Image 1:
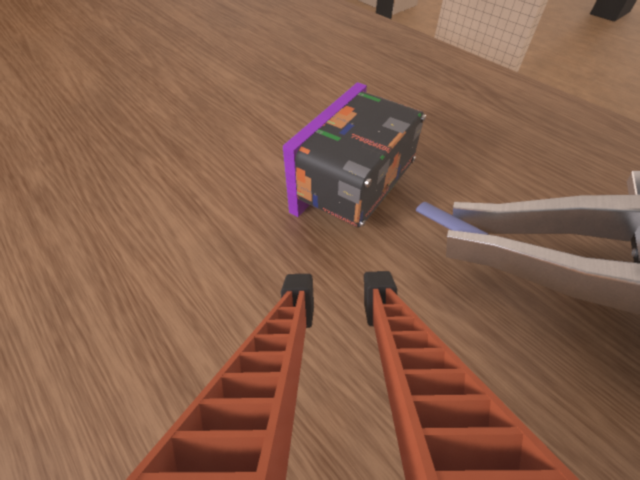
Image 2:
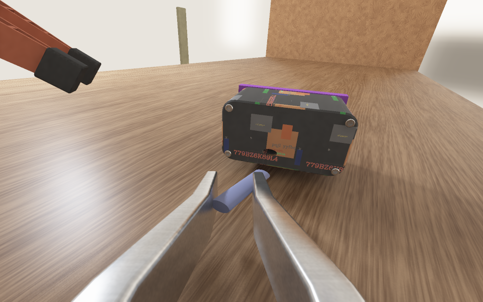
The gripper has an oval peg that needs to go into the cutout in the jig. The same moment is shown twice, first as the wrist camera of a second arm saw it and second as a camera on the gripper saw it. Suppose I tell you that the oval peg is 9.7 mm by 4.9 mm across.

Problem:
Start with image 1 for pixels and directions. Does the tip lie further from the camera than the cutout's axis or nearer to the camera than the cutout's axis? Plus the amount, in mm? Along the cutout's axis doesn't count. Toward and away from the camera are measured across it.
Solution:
Further, 0.2 mm
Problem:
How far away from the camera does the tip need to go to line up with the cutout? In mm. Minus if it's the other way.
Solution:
-0.2
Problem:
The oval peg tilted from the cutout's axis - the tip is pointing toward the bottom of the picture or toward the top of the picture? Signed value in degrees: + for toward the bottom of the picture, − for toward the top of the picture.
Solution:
-4
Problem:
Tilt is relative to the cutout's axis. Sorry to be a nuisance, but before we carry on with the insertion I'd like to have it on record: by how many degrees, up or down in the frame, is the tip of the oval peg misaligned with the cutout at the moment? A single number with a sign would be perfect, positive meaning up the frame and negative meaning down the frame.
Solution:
+4°
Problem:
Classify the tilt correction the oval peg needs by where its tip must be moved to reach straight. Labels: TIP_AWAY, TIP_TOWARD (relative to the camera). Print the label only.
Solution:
TIP_TOWARD
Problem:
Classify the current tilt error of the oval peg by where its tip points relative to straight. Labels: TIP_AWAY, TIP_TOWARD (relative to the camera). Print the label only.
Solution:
TIP_AWAY
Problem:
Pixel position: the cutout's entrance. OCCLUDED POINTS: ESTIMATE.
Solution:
(385, 188)
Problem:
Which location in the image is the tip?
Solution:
(421, 206)
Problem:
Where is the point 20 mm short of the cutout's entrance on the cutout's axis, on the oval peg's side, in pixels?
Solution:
(412, 200)
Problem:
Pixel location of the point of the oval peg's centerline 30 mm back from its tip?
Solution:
(461, 227)
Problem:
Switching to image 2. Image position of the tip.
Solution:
(262, 173)
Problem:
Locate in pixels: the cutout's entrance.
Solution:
(269, 152)
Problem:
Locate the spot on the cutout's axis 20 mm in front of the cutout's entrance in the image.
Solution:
(265, 167)
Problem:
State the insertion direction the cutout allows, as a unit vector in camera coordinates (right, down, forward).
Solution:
[0.24, -0.44, 0.86]
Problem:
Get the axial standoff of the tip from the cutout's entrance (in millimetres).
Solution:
26.3 mm
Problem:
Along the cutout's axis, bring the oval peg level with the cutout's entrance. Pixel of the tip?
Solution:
(268, 153)
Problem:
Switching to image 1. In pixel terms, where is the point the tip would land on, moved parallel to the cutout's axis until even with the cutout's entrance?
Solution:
(384, 190)
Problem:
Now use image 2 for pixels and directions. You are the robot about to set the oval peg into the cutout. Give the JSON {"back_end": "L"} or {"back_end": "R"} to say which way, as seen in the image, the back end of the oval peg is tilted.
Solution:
{"back_end": "L"}
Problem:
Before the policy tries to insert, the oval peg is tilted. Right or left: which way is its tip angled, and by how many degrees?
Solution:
Right, 17 degrees
